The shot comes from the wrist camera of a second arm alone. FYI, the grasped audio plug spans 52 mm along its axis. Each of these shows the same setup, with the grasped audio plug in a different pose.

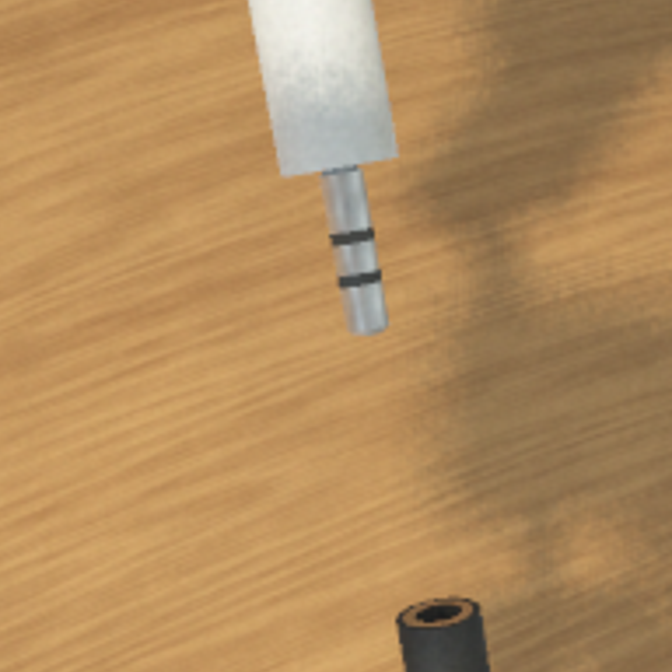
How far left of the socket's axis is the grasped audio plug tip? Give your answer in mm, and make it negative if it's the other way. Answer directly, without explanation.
1.7
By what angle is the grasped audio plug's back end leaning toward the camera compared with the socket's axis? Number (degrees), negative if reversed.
0
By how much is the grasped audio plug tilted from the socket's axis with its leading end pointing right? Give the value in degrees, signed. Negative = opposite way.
0
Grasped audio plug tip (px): [369, 333]
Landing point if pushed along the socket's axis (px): [416, 606]

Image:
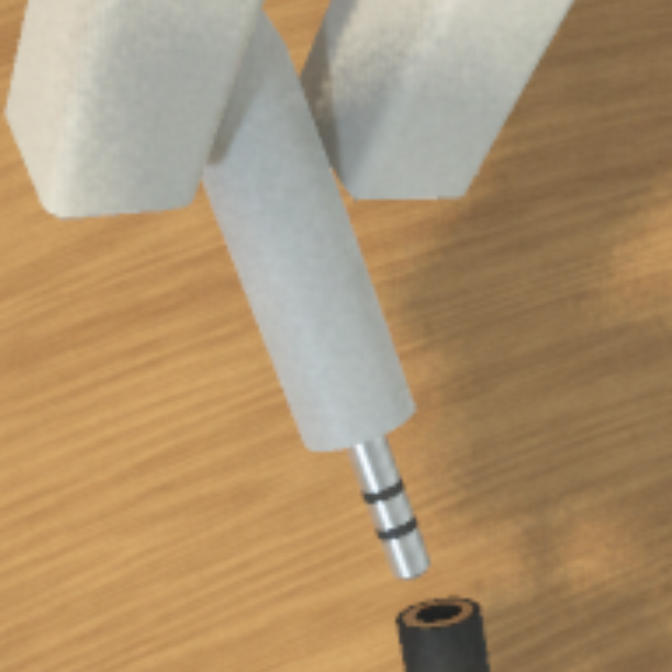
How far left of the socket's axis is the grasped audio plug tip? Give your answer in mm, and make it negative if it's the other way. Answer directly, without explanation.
1.5
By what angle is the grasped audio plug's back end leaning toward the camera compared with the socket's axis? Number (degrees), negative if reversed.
6
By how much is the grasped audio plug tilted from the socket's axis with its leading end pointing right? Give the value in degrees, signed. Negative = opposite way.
9
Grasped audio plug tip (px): [413, 573]
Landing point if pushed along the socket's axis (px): [420, 614]

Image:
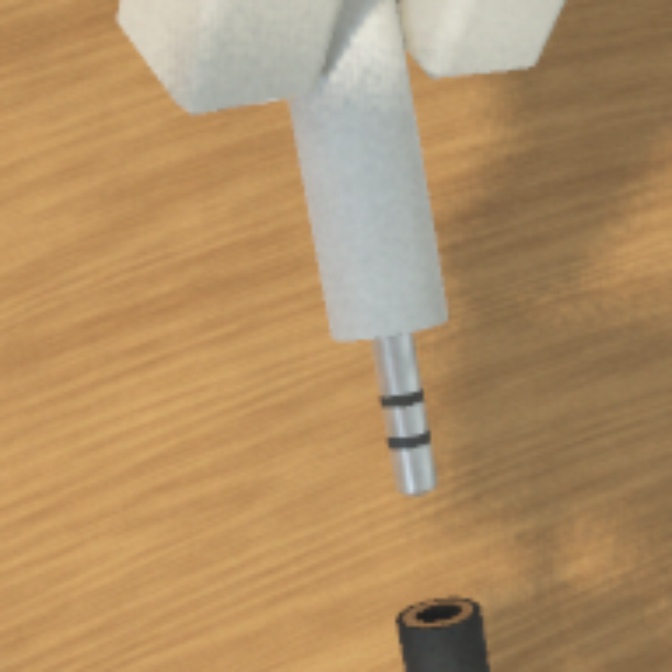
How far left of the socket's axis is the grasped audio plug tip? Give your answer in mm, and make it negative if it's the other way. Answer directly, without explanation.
0.0
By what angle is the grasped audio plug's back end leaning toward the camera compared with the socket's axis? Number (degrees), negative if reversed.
0
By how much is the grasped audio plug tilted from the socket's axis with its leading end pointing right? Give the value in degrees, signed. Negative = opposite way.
0
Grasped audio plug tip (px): [417, 492]
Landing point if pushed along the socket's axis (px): [438, 613]

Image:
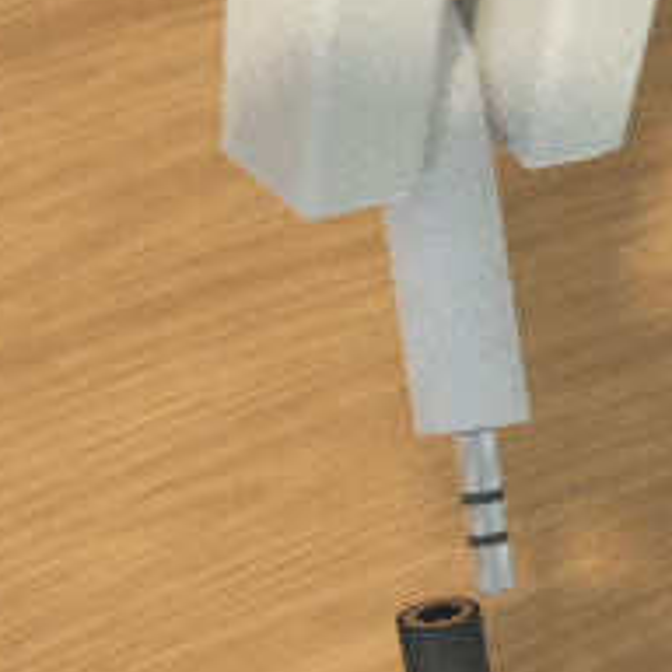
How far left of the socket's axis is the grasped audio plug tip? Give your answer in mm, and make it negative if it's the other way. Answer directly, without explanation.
-5.1
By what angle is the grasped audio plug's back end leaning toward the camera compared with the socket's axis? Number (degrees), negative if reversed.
-11
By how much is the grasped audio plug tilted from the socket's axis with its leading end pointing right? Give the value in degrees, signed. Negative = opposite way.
-1
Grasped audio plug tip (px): [495, 592]
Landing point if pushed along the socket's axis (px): [498, 612]

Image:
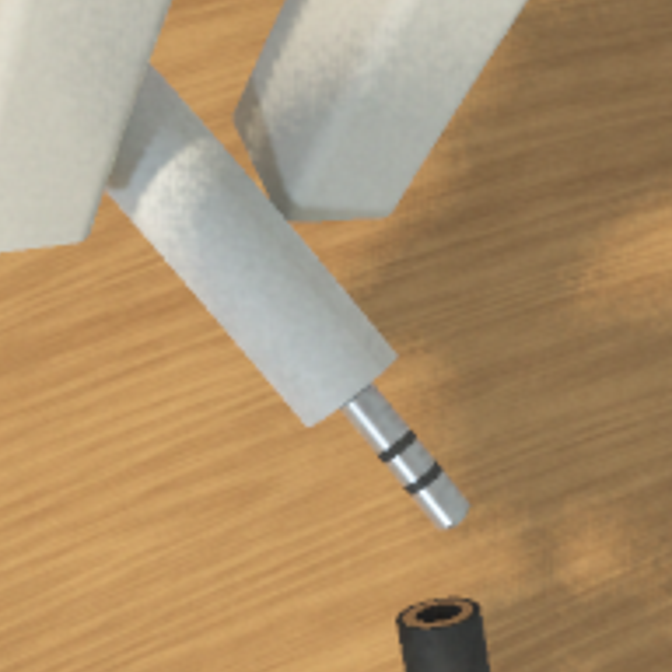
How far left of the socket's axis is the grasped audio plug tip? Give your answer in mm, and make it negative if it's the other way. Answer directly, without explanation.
-2.8
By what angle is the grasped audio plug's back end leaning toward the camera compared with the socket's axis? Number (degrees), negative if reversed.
-3
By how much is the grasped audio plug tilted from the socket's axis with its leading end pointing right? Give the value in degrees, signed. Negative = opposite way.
29
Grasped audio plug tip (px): [457, 520]
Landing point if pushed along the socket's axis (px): [470, 607]

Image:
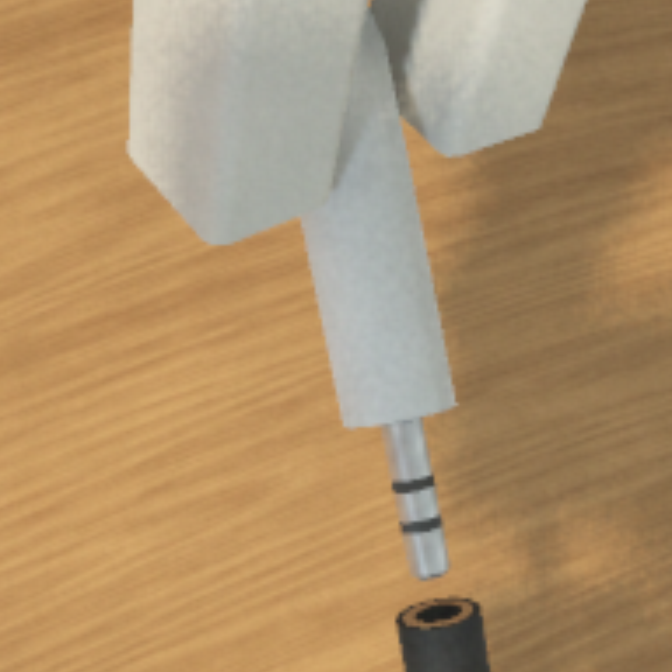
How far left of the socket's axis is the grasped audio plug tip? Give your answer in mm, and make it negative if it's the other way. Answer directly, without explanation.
0.0
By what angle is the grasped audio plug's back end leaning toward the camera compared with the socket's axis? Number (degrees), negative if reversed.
-6
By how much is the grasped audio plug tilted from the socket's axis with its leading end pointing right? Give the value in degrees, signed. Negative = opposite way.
2
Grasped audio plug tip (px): [431, 576]
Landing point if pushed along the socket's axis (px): [437, 613]
